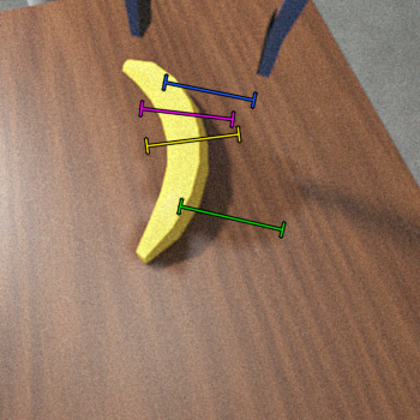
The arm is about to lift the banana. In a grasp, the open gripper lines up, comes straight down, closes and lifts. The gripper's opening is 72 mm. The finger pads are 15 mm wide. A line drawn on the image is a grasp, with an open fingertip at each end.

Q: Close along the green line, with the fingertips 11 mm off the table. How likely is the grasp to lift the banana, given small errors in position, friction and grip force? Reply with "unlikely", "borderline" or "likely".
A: unlikely
